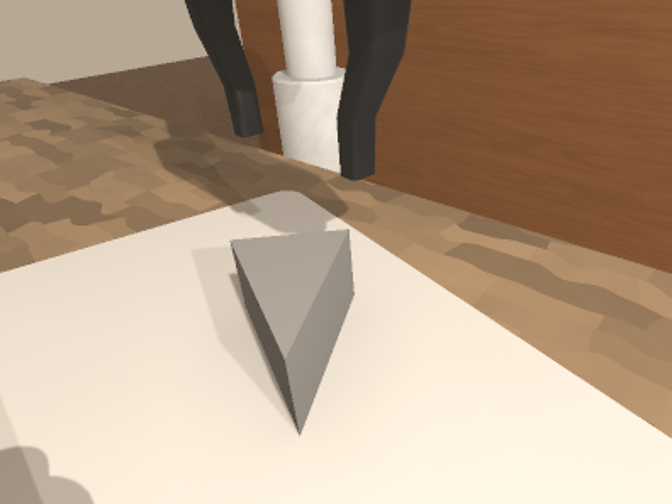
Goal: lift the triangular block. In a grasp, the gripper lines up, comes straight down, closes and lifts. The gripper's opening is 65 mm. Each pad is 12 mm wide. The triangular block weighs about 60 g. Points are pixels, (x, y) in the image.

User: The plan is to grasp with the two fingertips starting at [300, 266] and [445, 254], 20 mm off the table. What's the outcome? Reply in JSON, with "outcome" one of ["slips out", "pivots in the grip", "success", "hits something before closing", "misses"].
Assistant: {"outcome": "hits something before closing"}
